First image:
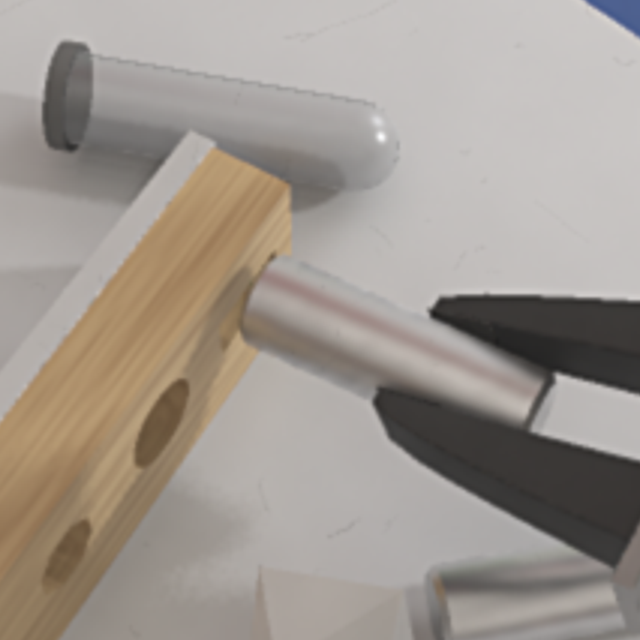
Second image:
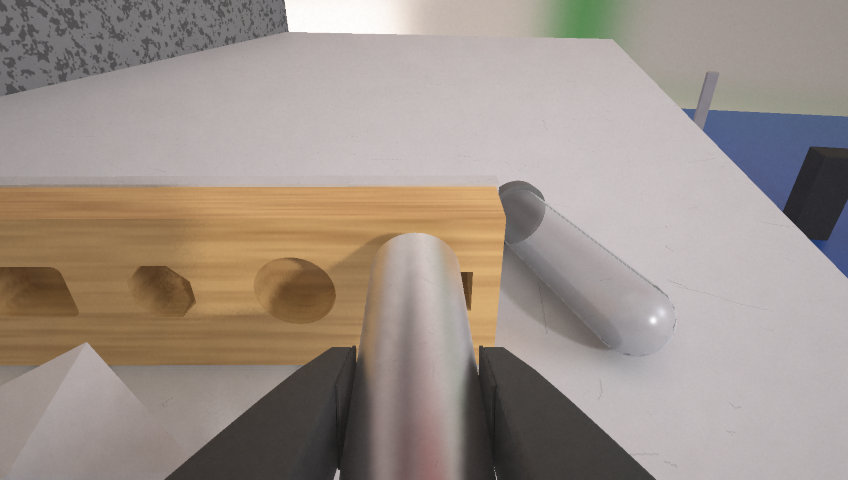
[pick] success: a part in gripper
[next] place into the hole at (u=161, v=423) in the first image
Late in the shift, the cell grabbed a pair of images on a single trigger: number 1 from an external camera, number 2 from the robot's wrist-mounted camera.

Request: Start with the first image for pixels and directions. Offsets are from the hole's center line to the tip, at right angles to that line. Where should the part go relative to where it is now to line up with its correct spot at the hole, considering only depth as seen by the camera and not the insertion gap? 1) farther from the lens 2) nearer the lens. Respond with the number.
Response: 2
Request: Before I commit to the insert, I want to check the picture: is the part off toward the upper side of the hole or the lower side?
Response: It's off toward the upper side in the picture.
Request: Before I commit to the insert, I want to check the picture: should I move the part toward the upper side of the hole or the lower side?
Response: Move it toward the lower side in the picture.
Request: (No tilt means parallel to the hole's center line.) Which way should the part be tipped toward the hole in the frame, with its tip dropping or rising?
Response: rising
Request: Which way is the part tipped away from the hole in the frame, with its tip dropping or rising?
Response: dropping
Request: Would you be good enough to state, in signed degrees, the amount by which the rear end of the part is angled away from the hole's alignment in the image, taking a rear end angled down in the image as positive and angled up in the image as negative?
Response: -2°
